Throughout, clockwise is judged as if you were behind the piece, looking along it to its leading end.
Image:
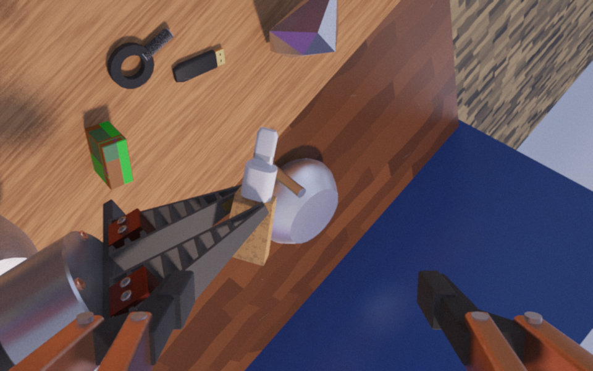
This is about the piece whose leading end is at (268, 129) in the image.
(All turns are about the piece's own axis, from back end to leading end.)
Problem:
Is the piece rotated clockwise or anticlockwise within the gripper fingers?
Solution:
anticlockwise
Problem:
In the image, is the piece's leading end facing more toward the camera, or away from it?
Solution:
toward
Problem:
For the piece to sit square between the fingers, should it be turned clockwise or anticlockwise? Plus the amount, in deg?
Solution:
clockwise, 31.3°
